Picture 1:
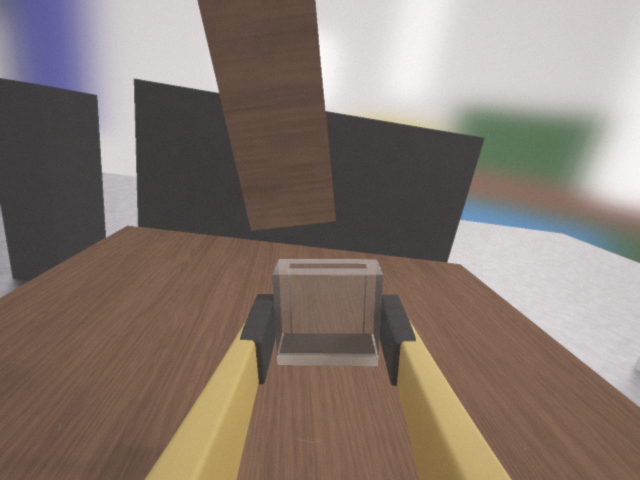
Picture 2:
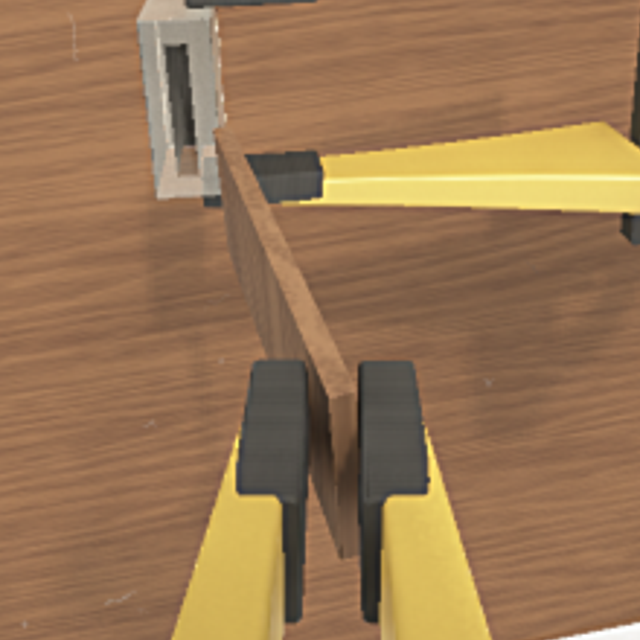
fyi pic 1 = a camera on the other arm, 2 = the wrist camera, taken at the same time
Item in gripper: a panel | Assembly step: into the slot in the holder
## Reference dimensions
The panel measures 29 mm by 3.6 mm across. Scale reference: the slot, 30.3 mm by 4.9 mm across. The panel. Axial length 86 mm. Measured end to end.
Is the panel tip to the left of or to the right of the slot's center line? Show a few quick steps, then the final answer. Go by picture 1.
Tip at (293, 224), slot at (327, 266)
Gap along the axis ≈ 19.7 mm
Pushed straight in, it lands at (295, 276)
Its miss has a component of 32.0 px to the left
Scale that way ≈ 2.65 px/mm
Offset = 32.0 / 2.65 = 12.1 mm
So: left
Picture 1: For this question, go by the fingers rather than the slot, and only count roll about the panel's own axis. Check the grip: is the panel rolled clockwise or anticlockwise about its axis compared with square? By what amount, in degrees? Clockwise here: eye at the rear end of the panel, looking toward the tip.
4° anticlockwise
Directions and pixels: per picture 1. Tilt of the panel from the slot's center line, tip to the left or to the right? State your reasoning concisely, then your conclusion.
Tip at (293, 224)
50 mm back along its center line: (266, 57)
If it were straight, that would be at (288, 60)
The difference has a component of 18.5 px to the left
At about 3.54 px/mm, that's 18.5 / 3.54 = 5.2 mm
Its rear end leans asin(5.2 / 50) = 6° that way, so its tip points to the right
So: right
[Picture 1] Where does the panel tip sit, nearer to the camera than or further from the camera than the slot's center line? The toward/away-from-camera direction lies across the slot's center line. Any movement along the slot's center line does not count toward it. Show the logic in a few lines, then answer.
Picture 1: tip at (293, 224), slot at (327, 266)
Picture 2: tip at (229, 190), slot at (182, 112)
Let g be the gap along the axis, d the offset away from picture 1's camera, and s the offset to the right in picture 1
s ≈ -12.1 mm
In picture 1 it looks 14.4 mm out along the axis: 0.92 g + 0.38 d + 0.02 s = 14.4
In picture 2 it looks 12.6 mm across the axis (right is positive): -0.95 d - 0.32 s = 12.6
Solving: g = 19.7 mm, d = -9.2 mm
So: nearer
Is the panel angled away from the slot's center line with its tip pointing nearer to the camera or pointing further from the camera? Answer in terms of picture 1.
further
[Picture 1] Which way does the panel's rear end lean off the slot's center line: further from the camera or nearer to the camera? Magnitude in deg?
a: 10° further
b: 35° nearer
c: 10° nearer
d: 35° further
c
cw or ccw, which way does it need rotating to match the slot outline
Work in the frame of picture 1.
cw
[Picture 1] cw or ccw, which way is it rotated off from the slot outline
ccw
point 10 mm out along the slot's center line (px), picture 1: (327, 241)
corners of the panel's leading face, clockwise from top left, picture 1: (252, 226), (335, 217), (335, 221), (251, 231)
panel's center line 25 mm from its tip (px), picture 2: (253, 249)
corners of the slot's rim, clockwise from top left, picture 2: (163, 45), (187, 43), (199, 175), (177, 176)
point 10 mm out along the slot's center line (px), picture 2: (179, 125)
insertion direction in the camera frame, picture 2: [-0.11, -0.38, 0.92]
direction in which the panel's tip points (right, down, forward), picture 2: [-0.29, -0.45, 0.85]
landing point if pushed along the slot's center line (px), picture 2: (230, 159)
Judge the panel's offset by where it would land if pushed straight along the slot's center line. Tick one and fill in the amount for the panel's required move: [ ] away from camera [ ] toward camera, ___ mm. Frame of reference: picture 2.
Toward camera, 9.6 mm
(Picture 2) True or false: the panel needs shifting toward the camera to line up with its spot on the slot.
True
